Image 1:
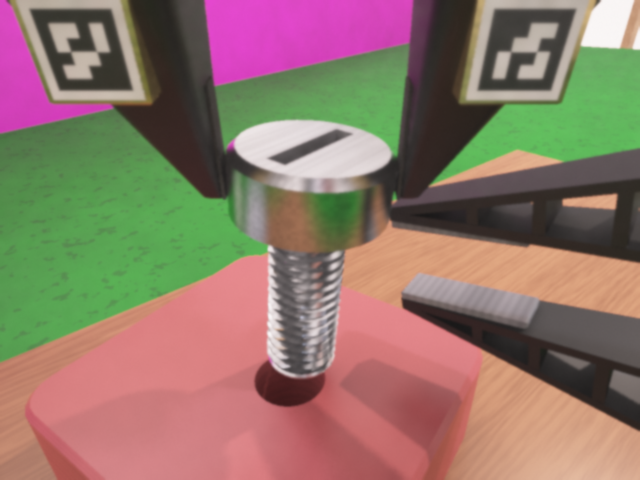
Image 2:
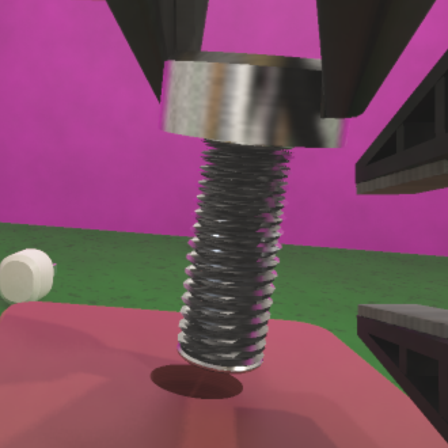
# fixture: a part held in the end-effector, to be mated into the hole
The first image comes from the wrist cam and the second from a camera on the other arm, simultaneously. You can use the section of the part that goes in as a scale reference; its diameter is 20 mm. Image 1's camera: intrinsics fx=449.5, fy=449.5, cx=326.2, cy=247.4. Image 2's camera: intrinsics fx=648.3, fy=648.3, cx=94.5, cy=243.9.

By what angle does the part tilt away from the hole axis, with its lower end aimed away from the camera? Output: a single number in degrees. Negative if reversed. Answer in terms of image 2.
5

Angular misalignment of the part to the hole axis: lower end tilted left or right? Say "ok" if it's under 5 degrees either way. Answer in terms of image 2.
ok

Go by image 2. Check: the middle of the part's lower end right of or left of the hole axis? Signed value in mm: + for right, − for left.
4.5

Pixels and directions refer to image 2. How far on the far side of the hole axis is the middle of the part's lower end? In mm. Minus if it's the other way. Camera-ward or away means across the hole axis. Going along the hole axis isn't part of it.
0.0
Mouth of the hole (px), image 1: (290, 378)
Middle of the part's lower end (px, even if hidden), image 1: (300, 354)
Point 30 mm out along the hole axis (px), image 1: (285, 297)
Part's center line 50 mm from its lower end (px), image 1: (309, 206)
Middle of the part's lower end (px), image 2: (218, 356)
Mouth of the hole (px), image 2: (196, 380)
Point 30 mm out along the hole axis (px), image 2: (210, 252)
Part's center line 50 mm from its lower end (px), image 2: (249, 133)
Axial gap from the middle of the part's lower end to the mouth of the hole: 6.6 mm
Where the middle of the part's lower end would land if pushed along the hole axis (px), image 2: (215, 383)
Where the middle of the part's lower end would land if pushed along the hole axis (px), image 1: (301, 370)

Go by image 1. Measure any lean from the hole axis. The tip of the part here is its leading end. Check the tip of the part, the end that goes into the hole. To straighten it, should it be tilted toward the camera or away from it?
Toward the camera

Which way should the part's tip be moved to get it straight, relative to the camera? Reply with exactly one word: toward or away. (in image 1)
toward

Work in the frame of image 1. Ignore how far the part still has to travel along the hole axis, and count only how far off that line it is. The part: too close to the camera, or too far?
Too far

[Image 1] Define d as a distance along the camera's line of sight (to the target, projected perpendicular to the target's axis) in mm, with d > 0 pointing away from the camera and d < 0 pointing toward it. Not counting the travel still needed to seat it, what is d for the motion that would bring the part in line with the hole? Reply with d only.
-2.8
